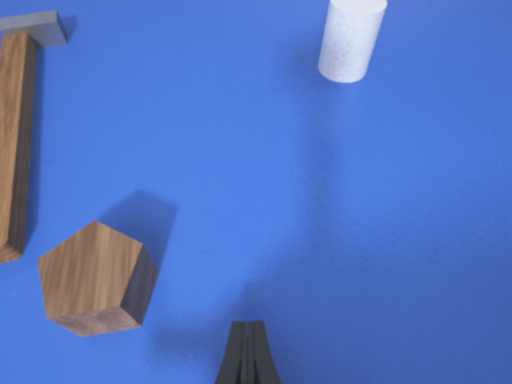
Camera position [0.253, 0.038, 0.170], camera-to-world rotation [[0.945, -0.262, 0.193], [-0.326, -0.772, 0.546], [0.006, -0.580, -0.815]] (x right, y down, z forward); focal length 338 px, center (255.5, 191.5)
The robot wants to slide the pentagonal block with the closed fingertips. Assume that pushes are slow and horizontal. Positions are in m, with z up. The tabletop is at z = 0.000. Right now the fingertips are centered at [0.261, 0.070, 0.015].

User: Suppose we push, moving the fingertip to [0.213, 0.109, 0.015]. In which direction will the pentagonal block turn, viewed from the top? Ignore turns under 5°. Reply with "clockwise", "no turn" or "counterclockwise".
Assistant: no turn
